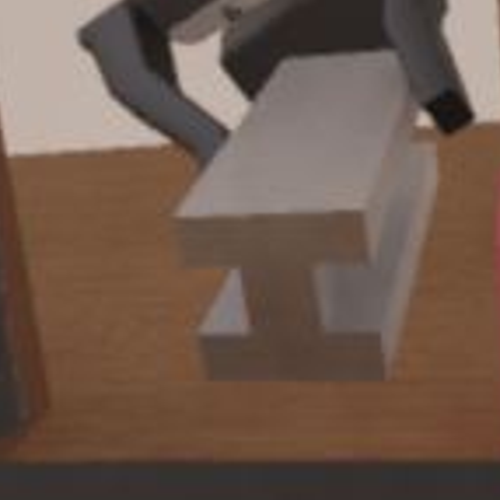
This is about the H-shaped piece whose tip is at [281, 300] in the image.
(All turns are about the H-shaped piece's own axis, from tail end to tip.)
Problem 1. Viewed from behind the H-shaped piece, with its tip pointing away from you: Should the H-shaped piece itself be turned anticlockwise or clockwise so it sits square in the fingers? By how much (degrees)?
Clockwise, 27°
